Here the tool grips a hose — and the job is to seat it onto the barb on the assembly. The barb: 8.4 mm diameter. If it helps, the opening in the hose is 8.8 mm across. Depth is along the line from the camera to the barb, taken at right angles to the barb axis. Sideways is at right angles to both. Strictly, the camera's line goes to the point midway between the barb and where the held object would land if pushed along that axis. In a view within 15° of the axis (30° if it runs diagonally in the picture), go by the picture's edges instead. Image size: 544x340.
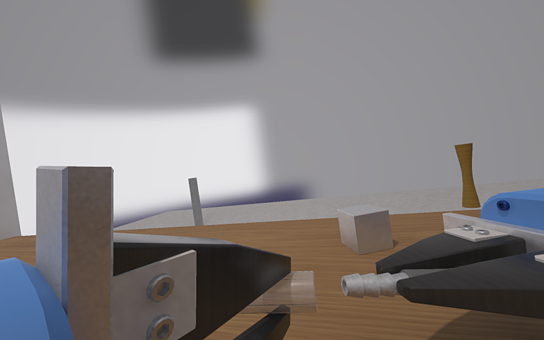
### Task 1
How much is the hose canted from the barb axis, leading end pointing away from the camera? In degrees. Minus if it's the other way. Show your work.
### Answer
If it were straight, the hose would be seen about 77° from end-on
It's seen about 91° from end-on
Its back end leans 91 - 77 = 14° away from the camera, so its leading end points toward the camera
=> -14
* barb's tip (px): (344, 285)
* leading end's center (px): (315, 290)
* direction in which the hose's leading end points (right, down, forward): [0.98, -0.11, -0.15]
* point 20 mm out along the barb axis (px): (291, 287)
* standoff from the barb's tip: 10.4 mm
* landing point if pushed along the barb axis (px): (341, 290)
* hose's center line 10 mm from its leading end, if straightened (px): (289, 291)
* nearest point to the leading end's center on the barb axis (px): (317, 286)
